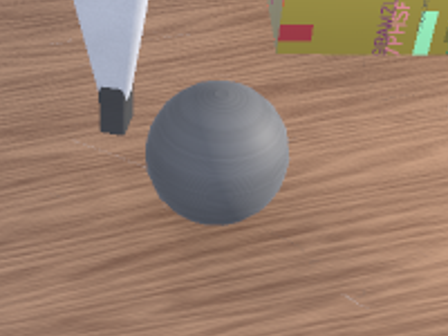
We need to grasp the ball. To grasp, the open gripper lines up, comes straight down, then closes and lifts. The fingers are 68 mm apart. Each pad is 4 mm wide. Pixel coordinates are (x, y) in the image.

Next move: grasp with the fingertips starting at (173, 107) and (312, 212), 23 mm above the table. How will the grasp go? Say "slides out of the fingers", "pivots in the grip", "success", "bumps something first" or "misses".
success
